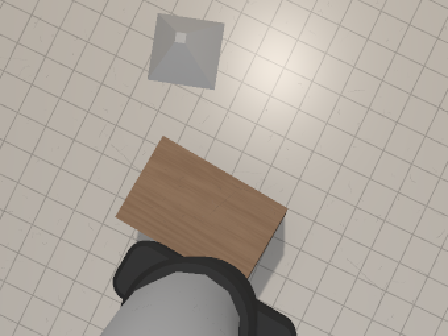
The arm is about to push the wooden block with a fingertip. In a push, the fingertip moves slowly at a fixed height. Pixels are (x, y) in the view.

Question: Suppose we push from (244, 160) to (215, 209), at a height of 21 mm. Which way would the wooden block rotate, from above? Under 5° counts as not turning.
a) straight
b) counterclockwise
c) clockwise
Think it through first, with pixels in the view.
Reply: In the view, it goes mostly down.
The center of mass is at (207, 216).
The push's line passes through the center of mass.
Pushing down, through the center of mass, slides it with almost no turn.
Answer: a
